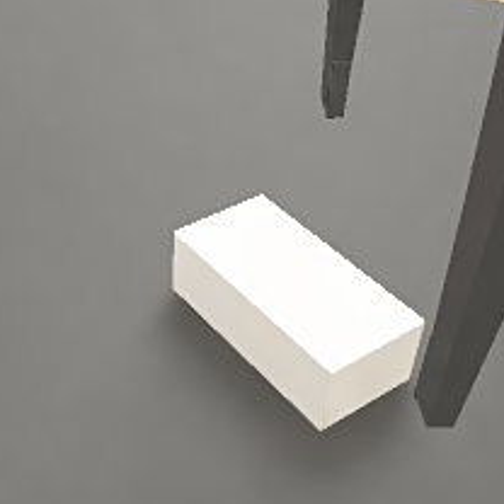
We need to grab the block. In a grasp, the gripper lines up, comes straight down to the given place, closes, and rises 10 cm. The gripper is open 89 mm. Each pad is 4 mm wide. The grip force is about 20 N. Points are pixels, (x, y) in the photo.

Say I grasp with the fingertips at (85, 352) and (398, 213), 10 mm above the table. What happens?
It's held firmly, and lifts cleanly.
